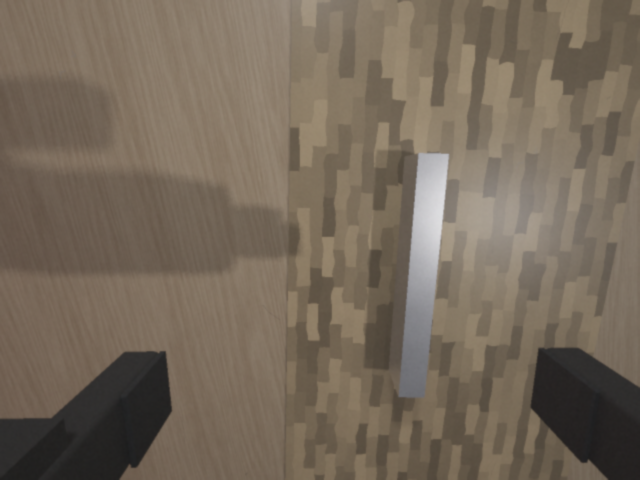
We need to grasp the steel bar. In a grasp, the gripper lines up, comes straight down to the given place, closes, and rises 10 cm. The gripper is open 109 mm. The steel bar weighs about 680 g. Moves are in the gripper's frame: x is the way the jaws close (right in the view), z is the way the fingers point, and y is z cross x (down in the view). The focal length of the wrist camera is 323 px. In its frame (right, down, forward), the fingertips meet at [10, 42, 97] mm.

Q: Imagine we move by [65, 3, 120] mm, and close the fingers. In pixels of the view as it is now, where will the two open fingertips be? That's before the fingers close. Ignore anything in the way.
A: [349, 272] and [512, 271]

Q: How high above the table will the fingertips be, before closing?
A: 18 mm

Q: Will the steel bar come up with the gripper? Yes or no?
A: Yes

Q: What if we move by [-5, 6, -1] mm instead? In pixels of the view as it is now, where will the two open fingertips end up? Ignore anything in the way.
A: [151, 401] and [516, 397]

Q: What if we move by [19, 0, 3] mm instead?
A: [235, 374] and [588, 371]
